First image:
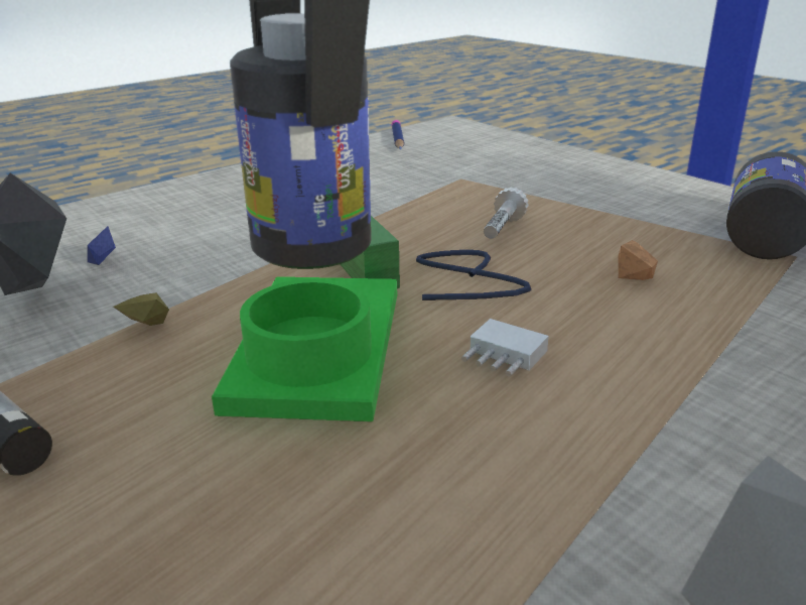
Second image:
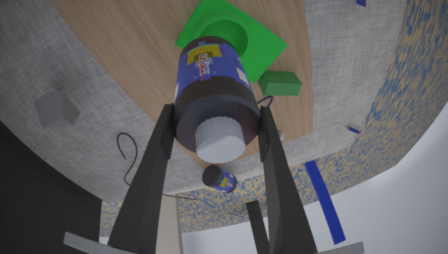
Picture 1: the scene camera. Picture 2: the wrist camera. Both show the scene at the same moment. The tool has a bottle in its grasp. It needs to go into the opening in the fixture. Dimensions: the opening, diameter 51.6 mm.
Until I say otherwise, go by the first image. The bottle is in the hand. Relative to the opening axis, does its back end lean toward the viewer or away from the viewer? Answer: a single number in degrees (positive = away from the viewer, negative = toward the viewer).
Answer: -2
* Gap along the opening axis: 39 mm
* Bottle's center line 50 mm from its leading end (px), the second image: (214, 100)
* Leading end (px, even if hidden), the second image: (208, 62)
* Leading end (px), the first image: (311, 244)
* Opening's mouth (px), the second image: (223, 43)
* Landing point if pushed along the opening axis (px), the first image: (318, 325)
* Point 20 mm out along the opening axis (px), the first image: (301, 268)
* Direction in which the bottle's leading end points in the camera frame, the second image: [-0.14, -0.76, 0.64]
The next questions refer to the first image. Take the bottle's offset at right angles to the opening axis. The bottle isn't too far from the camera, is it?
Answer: No, it isn't.
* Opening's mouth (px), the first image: (305, 307)
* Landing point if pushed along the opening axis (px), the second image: (204, 43)
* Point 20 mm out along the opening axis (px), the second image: (226, 51)
